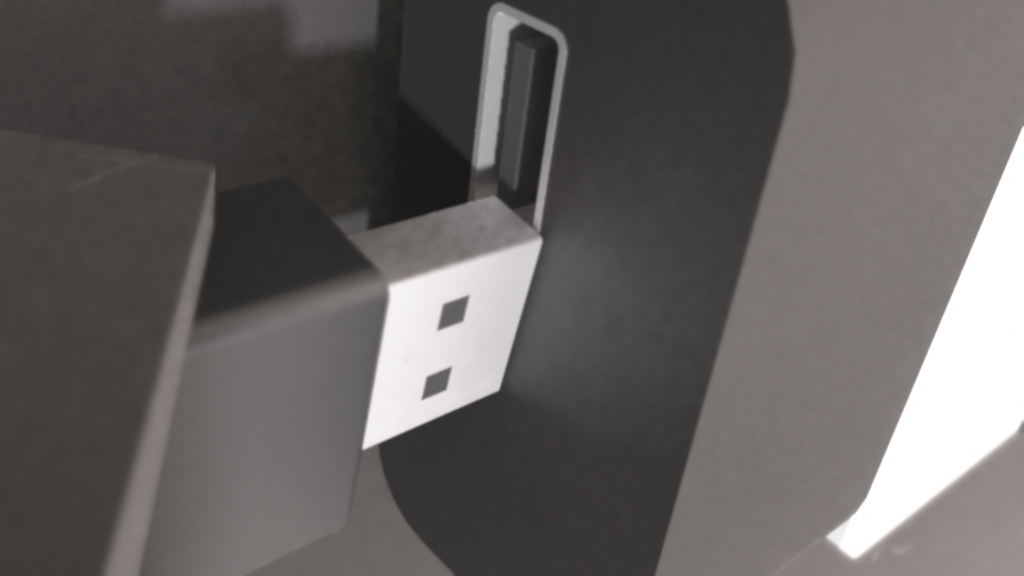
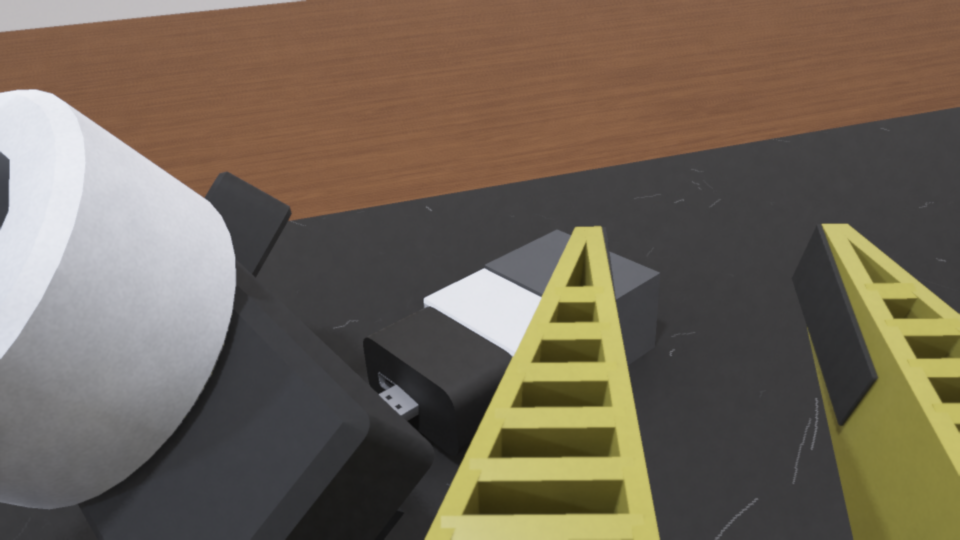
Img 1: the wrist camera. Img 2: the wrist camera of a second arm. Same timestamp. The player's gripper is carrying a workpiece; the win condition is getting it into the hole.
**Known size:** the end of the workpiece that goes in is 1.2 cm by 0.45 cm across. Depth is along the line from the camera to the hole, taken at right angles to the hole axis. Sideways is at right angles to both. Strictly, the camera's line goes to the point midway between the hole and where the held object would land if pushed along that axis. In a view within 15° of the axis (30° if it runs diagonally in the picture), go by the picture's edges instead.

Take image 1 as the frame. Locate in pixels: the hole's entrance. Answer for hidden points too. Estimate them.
(512, 137)

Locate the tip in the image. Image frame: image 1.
(498, 296)

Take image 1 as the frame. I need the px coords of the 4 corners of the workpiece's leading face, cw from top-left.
(495, 192), (546, 236), (501, 391), (457, 346)

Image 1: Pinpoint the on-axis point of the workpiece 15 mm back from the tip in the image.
(271, 378)

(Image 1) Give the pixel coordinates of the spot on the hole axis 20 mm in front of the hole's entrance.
(159, 223)

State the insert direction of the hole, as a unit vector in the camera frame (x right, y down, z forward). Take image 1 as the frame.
[0.75, -0.27, 0.60]

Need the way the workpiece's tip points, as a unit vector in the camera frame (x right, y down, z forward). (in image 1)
[0.75, -0.27, 0.60]

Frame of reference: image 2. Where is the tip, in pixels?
(407, 399)

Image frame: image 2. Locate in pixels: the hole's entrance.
(390, 387)

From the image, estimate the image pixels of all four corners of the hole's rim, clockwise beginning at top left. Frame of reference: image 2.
(378, 373), (401, 389), (402, 401), (380, 385)

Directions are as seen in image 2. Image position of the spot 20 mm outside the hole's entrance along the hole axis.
(340, 415)

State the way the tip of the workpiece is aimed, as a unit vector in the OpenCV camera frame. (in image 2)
[0.74, -0.36, 0.57]

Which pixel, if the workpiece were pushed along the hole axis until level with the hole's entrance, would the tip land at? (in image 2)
(408, 398)

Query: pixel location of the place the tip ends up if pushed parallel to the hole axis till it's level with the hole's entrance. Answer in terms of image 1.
(500, 295)

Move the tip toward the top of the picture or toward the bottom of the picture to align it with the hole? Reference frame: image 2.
up

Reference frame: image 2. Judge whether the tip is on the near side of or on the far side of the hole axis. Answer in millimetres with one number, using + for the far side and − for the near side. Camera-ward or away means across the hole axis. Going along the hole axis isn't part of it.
-8

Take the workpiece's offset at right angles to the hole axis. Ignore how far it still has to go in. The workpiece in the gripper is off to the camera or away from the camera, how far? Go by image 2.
To the camera, 8 mm.

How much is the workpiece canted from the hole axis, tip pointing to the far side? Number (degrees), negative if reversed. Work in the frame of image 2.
0

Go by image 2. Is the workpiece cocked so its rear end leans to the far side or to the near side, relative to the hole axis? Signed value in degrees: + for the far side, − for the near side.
0

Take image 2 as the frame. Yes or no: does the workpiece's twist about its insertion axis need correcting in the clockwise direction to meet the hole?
No

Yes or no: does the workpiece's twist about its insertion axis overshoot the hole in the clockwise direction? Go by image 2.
Yes
